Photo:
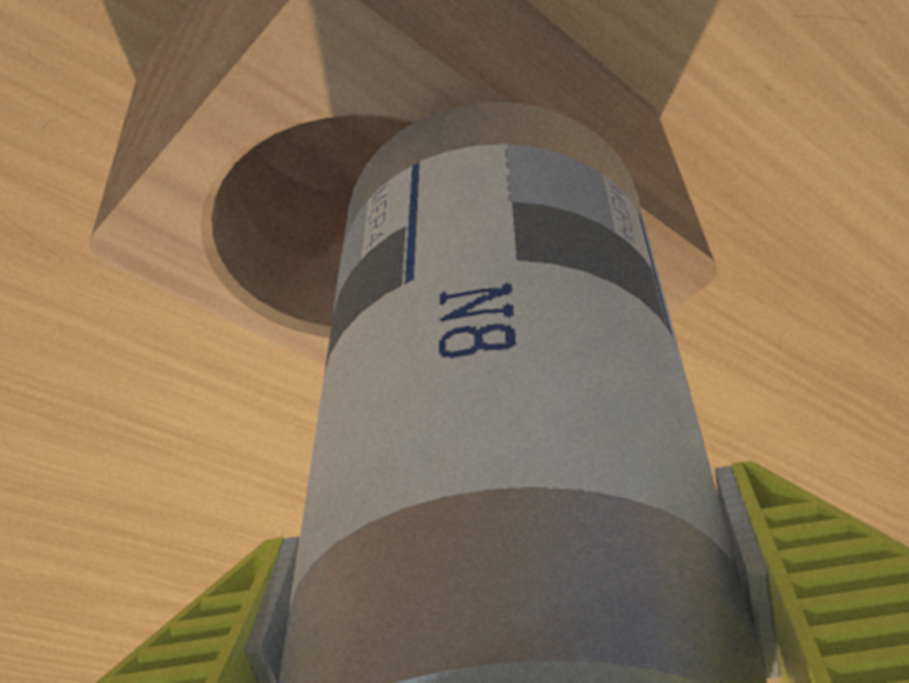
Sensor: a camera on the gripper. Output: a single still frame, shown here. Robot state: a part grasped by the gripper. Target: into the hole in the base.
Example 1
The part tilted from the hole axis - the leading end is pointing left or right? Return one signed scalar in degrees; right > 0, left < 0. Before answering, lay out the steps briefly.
Leading end at [494, 225]
50 mm back along its center line: [504, 395]
If it were straight, that would be at [523, 413]
The difference has a component of 19.4 px left
At about 5.61 px/mm, that's 19.4 / 5.61 = 3.5 mm
Its back end leans asin(3.5 / 50) = 4° that way, so its leading end points right
Final answer: 4

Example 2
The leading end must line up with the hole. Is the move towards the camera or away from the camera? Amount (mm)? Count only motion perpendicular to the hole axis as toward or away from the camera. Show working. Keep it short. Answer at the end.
Leading end at [494, 225], hole at [360, 239]
Gap along the axis ≈ 5.4 mm
Pushed straight in, it lands at [491, 208]
Its miss has a component of 20.6 px towards the camera
Scale that way ≈ 3.34 px/mm
Offset = 20.6 / 3.34 = 6.2 mm
Final answer: Away, 6.2 mm

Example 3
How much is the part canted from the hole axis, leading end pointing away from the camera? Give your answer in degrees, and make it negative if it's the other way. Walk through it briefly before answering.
If it were straight, the part would be seen about 43° from end-on
It's seen about 37° from end-on
Its back end leans 43 - 37 = 6° towards the camera, so its leading end points away from the camera
Final answer: 6

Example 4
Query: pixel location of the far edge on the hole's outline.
[374, 333]

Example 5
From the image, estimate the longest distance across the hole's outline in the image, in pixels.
292 px

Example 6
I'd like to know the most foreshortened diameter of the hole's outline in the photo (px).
212 px

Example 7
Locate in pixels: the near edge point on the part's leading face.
[492, 106]

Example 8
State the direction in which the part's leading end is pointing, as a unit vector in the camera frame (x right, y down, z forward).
[-0.04, -0.63, 0.77]

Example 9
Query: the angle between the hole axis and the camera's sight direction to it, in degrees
43 deg

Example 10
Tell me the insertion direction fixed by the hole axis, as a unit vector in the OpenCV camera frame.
[-0.11, -0.71, 0.70]

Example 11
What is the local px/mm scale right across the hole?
4.5

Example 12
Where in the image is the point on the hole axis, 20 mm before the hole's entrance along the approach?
[361, 305]

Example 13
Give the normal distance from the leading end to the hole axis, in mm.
30.1 mm

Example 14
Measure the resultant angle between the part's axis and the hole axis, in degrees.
7 deg
